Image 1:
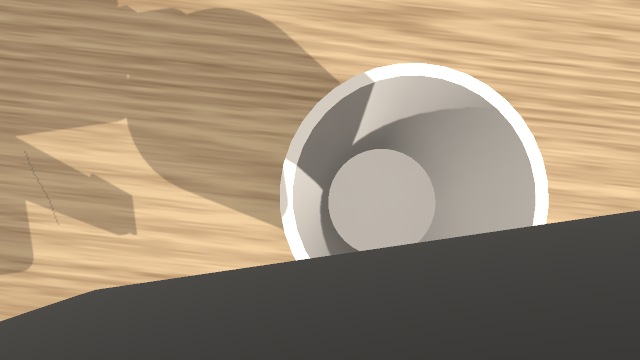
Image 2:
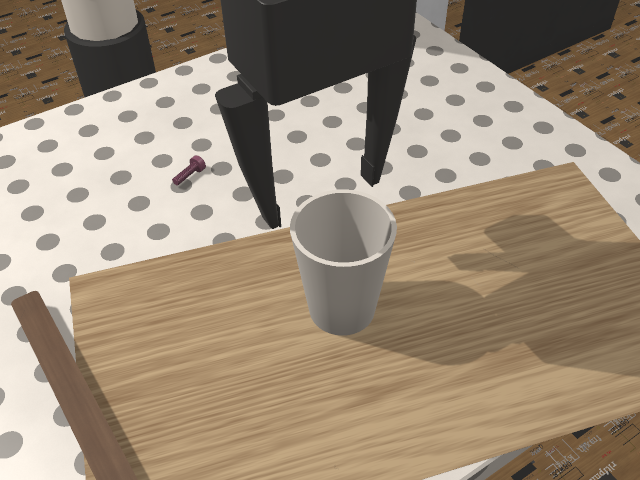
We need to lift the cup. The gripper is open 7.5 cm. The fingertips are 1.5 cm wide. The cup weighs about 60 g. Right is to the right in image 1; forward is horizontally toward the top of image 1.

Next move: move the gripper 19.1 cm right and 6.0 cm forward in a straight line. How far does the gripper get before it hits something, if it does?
About 1.6 cm
